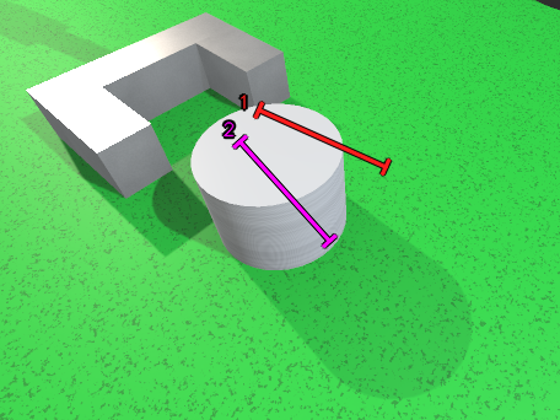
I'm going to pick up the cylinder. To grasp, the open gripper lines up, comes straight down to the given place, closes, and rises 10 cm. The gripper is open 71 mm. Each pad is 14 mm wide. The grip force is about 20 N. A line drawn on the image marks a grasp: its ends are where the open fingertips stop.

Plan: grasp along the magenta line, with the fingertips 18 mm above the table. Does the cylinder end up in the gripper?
Yes
